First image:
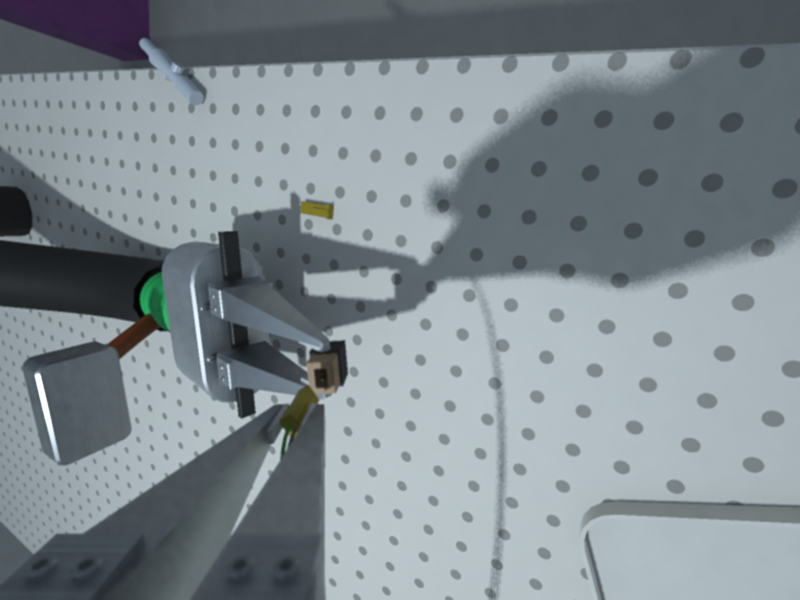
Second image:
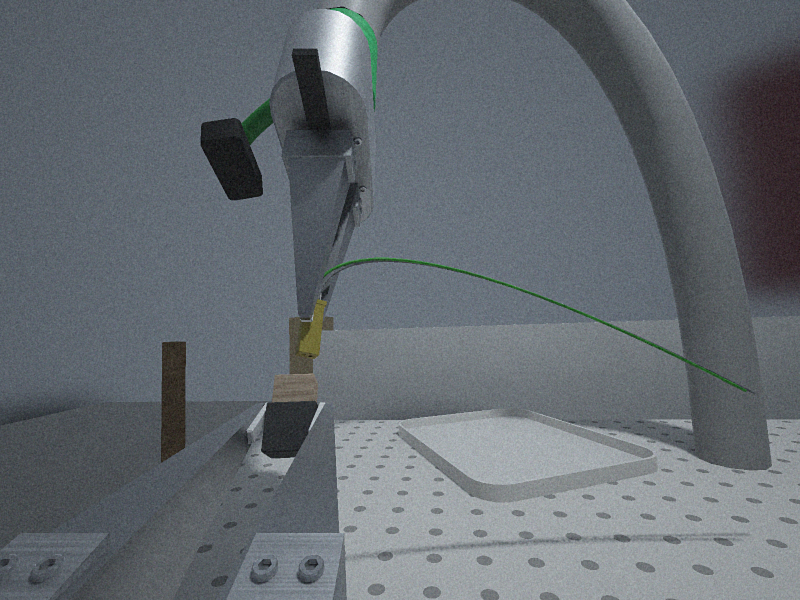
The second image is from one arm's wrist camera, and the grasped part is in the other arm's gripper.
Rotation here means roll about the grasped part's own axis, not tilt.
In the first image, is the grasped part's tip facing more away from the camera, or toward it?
Away
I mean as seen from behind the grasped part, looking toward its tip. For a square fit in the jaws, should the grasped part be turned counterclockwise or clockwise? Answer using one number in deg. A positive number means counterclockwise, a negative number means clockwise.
-32
